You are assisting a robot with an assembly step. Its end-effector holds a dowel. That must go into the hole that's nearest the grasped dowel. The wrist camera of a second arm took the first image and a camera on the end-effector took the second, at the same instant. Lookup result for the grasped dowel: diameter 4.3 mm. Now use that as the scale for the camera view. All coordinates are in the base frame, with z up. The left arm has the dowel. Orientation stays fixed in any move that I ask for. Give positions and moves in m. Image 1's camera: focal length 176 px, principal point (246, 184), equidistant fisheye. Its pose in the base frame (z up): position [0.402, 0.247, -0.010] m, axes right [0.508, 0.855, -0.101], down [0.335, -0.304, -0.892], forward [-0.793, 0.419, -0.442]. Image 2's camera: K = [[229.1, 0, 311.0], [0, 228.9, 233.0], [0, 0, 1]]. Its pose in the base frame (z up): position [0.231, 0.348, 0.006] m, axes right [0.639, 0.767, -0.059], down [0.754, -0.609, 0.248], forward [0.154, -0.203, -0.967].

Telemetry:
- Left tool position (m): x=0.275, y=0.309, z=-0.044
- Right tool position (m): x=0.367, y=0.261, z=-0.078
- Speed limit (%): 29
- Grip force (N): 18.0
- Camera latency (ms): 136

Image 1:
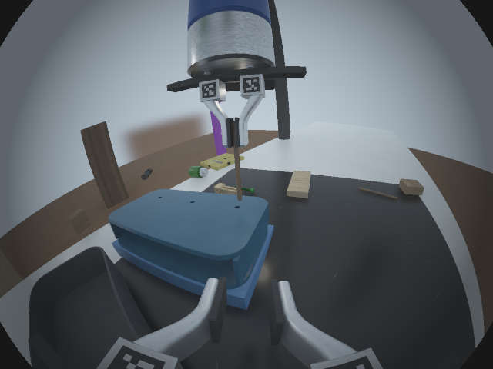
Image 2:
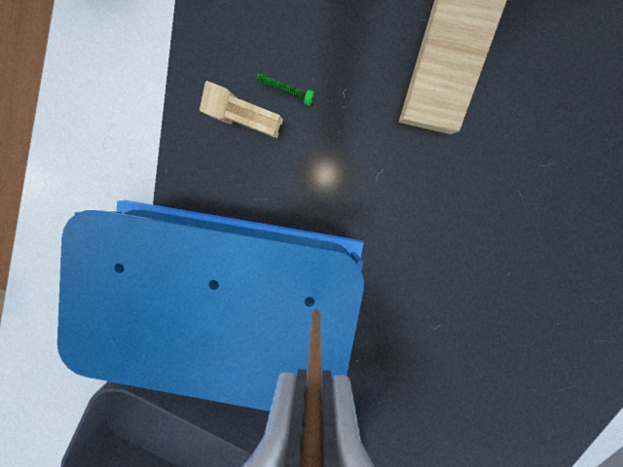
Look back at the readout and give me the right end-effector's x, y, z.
x=0.367, y=0.261, z=-0.078

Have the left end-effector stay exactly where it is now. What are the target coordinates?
x=0.275, y=0.309, z=-0.044

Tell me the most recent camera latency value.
136 ms
